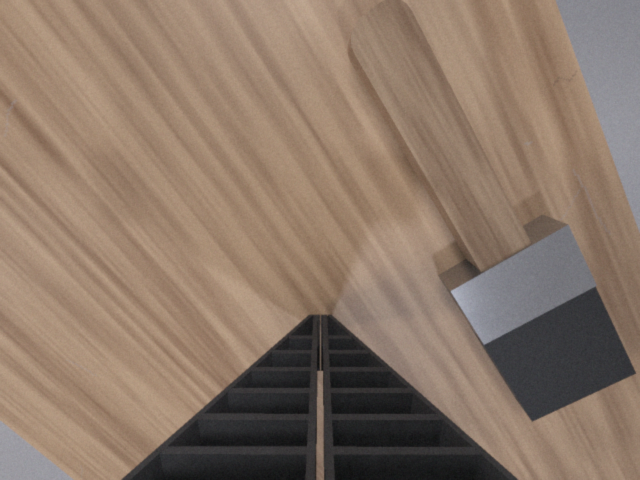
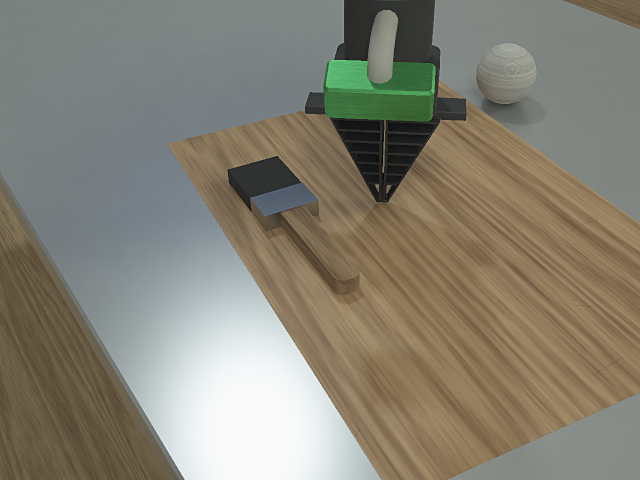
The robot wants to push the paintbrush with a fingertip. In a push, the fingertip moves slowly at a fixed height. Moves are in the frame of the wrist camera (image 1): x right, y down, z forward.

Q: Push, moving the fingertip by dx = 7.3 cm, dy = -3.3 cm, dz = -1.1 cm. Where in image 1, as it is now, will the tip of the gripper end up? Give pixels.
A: (528, 239)

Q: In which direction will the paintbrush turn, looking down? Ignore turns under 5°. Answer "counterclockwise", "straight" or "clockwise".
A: clockwise
